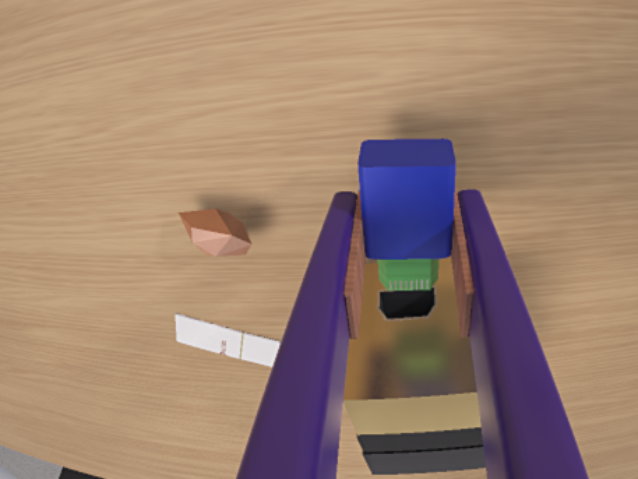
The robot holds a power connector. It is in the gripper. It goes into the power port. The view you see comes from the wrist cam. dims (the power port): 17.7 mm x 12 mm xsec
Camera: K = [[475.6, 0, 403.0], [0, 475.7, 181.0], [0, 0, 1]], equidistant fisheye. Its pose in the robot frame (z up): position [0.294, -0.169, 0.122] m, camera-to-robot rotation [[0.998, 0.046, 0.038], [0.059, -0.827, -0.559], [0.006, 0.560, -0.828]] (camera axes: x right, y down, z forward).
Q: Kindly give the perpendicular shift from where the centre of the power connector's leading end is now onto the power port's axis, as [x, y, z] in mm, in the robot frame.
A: [-2.1, -0.4, -4.1]
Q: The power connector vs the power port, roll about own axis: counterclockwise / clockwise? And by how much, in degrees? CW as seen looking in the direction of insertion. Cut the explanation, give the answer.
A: 0°
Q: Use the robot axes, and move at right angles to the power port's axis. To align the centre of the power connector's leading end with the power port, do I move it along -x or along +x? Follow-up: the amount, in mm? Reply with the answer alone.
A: 2.1 mm -x
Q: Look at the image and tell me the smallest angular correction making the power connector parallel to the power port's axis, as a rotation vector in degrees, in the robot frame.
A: [4, 1, 5]
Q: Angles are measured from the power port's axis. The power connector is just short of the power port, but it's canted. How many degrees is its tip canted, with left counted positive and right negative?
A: +6°
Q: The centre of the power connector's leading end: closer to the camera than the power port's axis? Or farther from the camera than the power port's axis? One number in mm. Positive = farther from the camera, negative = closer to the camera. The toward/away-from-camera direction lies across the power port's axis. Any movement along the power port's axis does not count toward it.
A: -4.3
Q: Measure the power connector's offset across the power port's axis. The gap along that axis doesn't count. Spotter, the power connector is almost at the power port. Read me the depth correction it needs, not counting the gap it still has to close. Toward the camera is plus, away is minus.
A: -4.3 mm
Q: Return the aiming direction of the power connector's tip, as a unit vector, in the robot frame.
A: [0.08, -1.00, 0.06]
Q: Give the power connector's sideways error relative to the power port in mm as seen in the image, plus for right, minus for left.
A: +1.7 mm
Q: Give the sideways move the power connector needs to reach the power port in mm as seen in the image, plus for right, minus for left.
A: -1.7 mm
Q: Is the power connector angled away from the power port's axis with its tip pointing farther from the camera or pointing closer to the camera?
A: Closer
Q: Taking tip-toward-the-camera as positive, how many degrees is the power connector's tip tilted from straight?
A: 3 degrees
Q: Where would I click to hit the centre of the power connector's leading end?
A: (408, 277)
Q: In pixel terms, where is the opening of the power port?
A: (407, 303)
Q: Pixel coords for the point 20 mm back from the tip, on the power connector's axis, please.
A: (407, 220)
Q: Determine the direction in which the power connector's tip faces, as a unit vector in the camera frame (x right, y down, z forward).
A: [0.02, 0.86, 0.51]
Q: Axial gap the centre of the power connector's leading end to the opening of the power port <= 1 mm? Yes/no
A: No
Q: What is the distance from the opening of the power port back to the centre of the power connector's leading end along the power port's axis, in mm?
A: 16.0
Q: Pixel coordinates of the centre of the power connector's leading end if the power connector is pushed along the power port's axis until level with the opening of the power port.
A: (414, 312)
